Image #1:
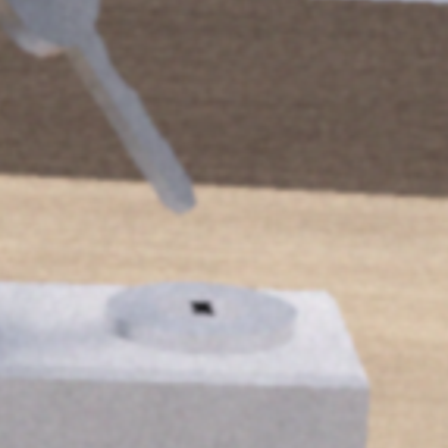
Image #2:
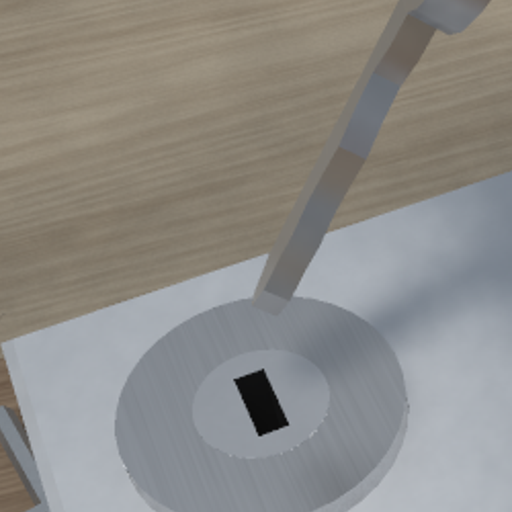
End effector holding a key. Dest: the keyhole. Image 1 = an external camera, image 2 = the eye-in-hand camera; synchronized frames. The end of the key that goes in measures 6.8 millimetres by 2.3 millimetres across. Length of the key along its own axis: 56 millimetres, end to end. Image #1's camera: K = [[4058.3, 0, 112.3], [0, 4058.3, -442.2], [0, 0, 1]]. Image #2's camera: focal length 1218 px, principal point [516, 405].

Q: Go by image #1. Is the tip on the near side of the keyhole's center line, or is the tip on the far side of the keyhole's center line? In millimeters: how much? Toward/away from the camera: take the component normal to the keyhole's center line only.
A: Far side, 1.1 mm
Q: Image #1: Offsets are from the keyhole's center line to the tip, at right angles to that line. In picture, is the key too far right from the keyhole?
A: No
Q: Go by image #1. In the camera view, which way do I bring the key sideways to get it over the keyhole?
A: To the right
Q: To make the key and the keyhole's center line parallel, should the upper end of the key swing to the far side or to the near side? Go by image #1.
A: Far side
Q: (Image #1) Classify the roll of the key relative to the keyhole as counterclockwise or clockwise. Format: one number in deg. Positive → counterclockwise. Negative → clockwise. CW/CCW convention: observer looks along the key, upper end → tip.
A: -26
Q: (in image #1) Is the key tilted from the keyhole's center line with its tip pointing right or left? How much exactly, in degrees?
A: Right, 34°
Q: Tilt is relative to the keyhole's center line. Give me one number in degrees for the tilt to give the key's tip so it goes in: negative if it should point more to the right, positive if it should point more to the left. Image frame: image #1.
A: +34°
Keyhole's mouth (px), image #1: [202, 308]
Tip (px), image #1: [188, 208]
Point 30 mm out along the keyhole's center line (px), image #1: [212, 97]
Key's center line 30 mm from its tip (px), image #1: [75, 31]
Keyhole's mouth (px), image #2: [261, 402]
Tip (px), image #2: [265, 304]
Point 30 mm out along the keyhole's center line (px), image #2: [189, 155]
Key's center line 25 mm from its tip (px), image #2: [397, 51]
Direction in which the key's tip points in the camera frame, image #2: [-0.50, 0.71, 0.50]
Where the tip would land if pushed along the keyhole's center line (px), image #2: [291, 403]
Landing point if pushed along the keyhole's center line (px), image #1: [183, 305]
